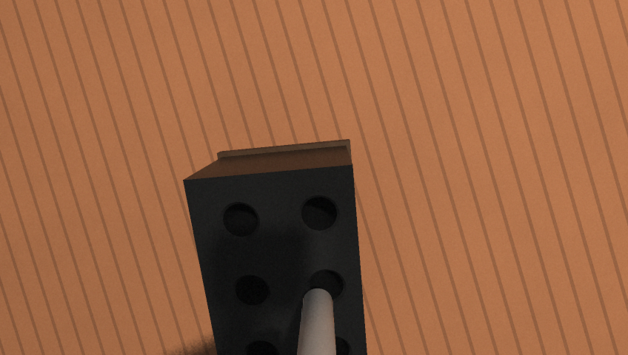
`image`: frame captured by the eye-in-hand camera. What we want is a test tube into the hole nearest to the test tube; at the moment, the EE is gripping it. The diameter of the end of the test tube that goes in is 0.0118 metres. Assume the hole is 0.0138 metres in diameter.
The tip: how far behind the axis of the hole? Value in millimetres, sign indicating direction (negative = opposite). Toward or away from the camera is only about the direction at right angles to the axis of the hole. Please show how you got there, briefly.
Tip at [317, 301], hole at [326, 287]
Gap along the axis ≈ 4.7 mm
Pushed straight in, it lands at [318, 294]
Its miss has a component of 7.8 px away from the viewer
Scale that way ≈ 2.19 px/mm
Offset = 7.8 / 2.19 = 3.6 mm
Final answer: 3.6
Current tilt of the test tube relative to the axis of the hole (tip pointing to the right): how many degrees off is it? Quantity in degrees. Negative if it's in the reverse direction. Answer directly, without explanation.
-1
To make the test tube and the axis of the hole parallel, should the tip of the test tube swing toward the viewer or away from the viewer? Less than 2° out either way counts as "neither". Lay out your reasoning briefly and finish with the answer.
If it were straight, the test tube would be seen about 34° from end-on
It's seen about 27° from end-on
Its rear end leans 34 - 27 = 7° toward the viewer, so its tip points away from the viewer
Final answer: Toward
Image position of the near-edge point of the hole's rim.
[327, 271]
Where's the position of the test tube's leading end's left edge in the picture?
[304, 300]
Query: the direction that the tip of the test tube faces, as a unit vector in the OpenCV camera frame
[0.02, -0.13, 0.99]
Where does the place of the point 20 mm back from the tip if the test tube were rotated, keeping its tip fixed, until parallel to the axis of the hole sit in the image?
[315, 336]
